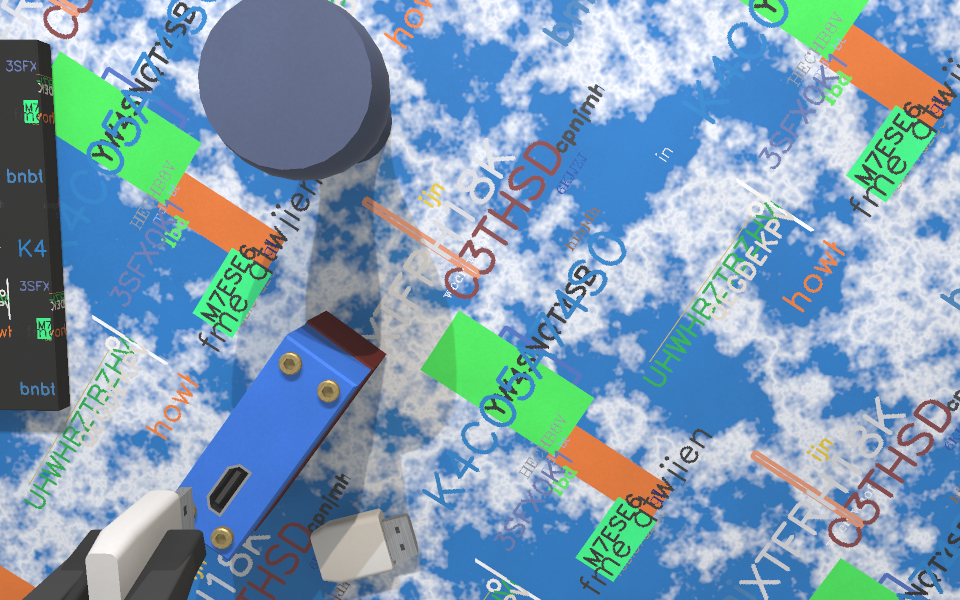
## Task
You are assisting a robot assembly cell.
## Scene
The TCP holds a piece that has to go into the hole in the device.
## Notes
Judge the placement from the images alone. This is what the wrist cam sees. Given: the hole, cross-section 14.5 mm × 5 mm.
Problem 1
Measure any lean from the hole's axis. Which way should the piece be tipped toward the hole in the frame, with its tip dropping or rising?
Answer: dropping
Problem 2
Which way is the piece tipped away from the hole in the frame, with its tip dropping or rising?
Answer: rising
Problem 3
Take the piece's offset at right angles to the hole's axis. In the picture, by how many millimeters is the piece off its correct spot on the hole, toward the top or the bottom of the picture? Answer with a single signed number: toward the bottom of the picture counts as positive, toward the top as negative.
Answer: -5.2 mm
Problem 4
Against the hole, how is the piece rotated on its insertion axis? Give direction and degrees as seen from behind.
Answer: Anticlockwise 36°
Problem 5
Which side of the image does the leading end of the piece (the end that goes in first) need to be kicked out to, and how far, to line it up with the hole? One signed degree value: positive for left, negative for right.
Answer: 2°
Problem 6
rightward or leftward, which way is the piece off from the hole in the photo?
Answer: rightward
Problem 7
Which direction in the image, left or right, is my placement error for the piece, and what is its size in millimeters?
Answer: Right, 1.9 mm
